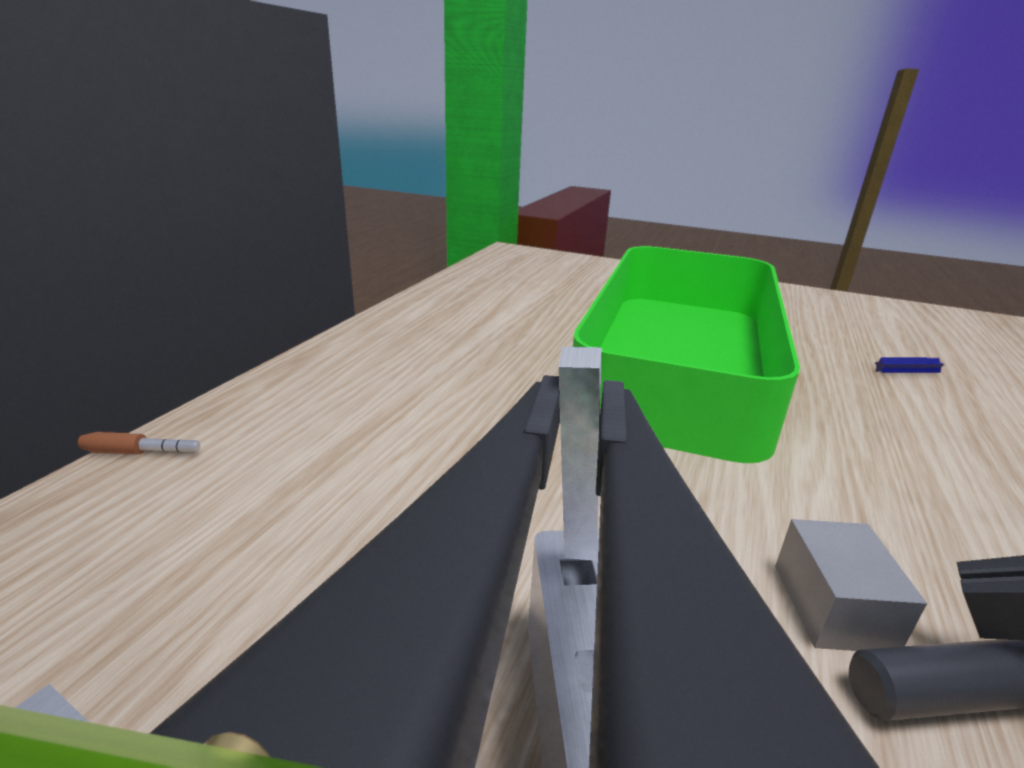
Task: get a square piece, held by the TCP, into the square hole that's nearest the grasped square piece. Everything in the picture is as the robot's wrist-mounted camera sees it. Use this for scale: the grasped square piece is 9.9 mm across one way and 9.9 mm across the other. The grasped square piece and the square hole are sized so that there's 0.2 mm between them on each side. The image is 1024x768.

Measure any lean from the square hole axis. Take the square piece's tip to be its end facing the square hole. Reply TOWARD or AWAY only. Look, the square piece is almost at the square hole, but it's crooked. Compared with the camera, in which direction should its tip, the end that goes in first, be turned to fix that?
TOWARD

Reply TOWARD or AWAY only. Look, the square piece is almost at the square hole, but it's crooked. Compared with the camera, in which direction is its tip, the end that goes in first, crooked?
AWAY

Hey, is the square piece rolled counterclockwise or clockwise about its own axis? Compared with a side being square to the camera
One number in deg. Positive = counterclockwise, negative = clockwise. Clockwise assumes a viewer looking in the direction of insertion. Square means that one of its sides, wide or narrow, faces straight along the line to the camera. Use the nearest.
-4

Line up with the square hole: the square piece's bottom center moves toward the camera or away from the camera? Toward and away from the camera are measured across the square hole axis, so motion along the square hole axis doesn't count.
toward

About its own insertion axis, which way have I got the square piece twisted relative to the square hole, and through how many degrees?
Clockwise, through 14 degrees.

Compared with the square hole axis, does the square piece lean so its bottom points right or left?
right

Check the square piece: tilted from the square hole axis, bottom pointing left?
no

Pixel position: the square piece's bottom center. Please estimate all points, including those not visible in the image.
[581, 546]

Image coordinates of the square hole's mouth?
[578, 571]

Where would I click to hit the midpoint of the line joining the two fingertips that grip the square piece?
[581, 402]

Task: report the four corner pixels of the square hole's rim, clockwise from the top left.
[560, 559], [591, 559], [597, 583], [564, 584]

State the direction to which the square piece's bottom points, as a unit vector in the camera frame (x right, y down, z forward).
[0.07, 0.84, 0.54]

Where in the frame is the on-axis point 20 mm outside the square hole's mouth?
[584, 523]

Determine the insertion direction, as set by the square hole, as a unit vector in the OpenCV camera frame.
[-0.04, 0.89, 0.46]

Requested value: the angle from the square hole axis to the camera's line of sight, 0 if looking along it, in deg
45 deg

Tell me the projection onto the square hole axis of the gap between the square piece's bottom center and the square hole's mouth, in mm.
9.1 mm

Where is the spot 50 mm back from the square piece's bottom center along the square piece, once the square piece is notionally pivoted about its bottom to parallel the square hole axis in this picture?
[599, 408]

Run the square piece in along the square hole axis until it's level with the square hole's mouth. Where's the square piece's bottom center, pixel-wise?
[578, 568]
